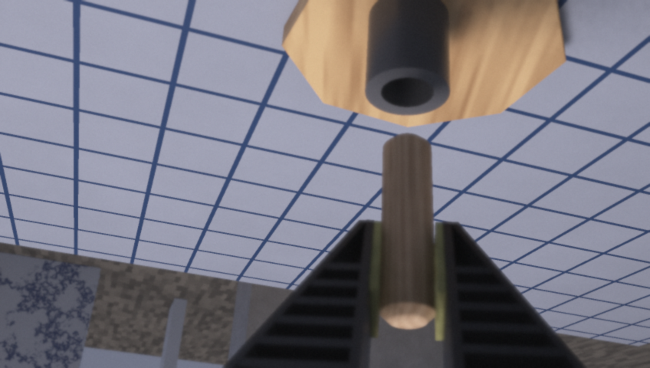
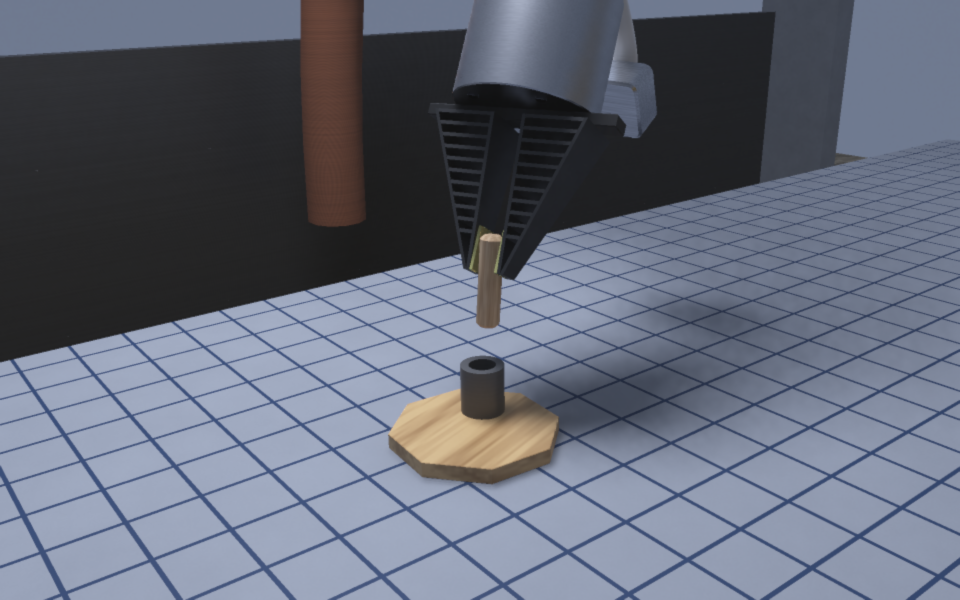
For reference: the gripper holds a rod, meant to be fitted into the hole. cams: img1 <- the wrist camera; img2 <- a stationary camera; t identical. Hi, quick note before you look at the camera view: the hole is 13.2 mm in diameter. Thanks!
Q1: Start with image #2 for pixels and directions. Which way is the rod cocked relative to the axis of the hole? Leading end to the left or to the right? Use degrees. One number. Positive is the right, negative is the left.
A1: -3
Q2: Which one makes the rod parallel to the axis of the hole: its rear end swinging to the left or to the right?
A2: left
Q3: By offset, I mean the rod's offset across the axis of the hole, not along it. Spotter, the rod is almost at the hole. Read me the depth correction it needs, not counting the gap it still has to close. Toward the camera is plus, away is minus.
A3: +4.7 mm
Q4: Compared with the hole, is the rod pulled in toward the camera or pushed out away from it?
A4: Pushed out
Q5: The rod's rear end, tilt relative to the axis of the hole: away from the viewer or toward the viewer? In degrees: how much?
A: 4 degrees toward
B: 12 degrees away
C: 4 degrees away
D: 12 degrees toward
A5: C
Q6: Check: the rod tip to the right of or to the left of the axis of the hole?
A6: right
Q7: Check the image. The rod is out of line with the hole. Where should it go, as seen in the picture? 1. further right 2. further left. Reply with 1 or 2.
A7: 2
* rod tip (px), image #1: [407, 143]
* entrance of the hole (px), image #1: [407, 92]
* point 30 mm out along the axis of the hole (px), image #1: [405, 201]
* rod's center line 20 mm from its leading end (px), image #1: [407, 218]
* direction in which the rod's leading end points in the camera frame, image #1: [0.06, -0.85, 0.53]
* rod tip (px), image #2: [487, 326]
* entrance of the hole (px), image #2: [482, 364]
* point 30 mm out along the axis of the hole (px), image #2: [481, 304]
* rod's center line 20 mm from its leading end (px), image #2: [489, 284]
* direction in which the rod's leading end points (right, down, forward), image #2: [-0.05, 0.96, 0.27]
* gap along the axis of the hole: 17.6 mm
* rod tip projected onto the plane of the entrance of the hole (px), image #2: [488, 360]
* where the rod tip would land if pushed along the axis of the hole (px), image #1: [408, 80]
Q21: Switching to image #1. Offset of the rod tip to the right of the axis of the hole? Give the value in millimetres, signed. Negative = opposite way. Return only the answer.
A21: 0.1
